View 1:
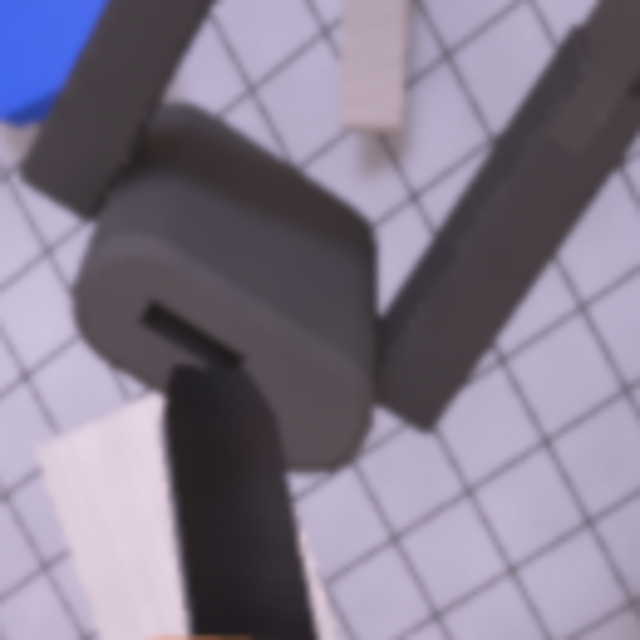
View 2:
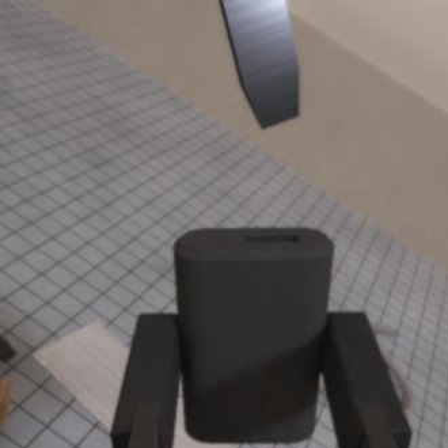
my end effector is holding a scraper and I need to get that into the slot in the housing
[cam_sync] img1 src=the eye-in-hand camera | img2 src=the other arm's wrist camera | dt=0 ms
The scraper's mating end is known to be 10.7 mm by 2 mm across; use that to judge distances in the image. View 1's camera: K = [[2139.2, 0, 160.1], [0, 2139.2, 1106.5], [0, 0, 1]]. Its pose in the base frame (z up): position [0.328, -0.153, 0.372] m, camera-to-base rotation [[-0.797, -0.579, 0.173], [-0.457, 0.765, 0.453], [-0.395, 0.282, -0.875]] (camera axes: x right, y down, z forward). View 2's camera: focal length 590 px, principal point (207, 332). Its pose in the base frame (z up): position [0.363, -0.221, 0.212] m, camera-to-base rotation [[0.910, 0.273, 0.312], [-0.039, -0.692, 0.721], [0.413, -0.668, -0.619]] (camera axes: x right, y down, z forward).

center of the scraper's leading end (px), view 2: (280, 122)
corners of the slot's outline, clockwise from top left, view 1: (151, 297), (247, 357), (233, 381), (137, 322)
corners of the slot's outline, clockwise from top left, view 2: (244, 236), (298, 235), (299, 241), (245, 242)
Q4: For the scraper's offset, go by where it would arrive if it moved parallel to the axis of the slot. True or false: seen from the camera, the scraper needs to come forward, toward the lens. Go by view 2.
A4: False
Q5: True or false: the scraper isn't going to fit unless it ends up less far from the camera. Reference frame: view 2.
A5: False
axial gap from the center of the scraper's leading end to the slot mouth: 27 mm
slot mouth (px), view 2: (271, 238)
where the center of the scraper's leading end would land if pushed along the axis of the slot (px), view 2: (274, 253)
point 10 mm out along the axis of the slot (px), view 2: (273, 195)
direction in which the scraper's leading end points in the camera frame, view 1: [-0.08, -0.79, 0.60]
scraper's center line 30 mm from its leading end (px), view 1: (243, 578)
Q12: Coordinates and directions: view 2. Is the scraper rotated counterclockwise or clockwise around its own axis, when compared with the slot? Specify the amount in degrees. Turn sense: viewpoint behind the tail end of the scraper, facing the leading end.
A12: counterclockwise, 21°
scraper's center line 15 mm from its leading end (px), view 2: (260, 34)
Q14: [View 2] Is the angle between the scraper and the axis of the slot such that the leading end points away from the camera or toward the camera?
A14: toward
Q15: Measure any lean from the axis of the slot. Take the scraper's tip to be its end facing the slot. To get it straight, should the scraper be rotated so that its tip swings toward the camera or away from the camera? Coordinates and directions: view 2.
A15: Away from the camera
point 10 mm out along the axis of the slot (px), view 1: (185, 373)
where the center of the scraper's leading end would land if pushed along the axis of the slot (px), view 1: (227, 280)
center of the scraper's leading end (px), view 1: (209, 371)
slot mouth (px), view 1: (192, 340)
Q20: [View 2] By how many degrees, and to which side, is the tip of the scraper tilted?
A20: 16° to the right
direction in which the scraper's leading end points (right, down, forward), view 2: [0.29, 0.86, 0.43]
